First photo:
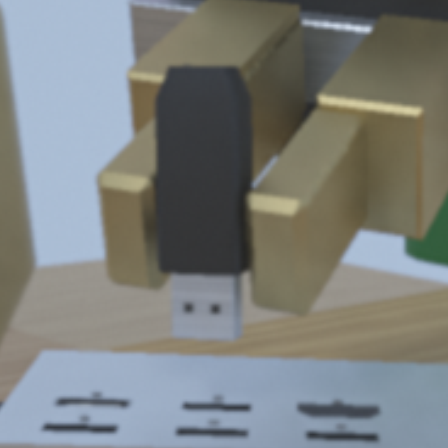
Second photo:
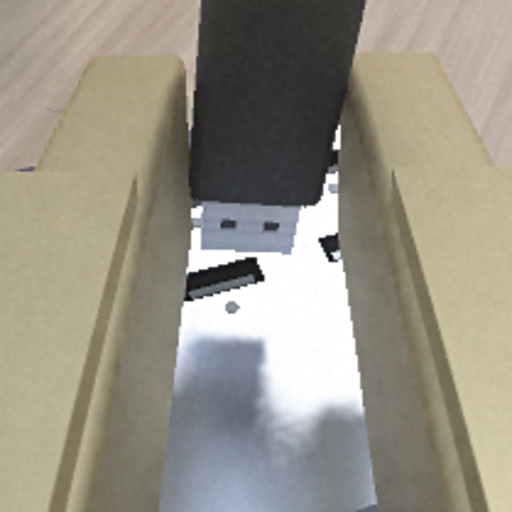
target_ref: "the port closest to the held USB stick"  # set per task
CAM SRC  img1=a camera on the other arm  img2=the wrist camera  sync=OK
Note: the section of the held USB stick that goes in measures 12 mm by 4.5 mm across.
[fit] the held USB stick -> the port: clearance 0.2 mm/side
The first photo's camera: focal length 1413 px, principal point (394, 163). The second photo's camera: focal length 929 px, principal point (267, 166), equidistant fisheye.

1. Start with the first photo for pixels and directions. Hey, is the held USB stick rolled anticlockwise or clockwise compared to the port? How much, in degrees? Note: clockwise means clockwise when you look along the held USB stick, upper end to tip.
20° clockwise

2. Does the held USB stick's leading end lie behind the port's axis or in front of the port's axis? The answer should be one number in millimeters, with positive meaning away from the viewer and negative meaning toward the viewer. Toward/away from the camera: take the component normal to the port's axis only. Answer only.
+3.2

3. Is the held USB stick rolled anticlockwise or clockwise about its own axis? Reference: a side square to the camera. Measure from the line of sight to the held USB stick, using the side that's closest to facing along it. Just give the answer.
clockwise

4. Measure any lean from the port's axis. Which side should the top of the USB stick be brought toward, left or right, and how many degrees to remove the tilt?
Right, 3°

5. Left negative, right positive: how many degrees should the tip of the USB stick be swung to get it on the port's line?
-3°
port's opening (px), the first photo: (216, 406)
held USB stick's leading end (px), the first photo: (207, 337)
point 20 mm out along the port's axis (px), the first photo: (221, 297)
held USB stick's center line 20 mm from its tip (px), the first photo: (205, 227)
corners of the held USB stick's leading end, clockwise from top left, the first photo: (171, 337), (181, 332), (243, 336), (233, 341)
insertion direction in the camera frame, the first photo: [-0.06, 0.99, 0.09]
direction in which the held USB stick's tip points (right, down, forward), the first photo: [0.00, 1.00, 0.10]
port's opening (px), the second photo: (220, 278)
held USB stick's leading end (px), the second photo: (245, 239)
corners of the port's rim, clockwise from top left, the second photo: (173, 276), (255, 254), (267, 281), (183, 303)
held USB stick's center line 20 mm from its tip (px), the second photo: (261, 131)
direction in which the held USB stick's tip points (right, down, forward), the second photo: [-0.11, 0.68, 0.73]
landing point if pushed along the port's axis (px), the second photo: (243, 291)
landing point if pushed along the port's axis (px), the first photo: (204, 401)

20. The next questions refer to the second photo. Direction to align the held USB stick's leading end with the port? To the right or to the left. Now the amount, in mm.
3.3 mm left
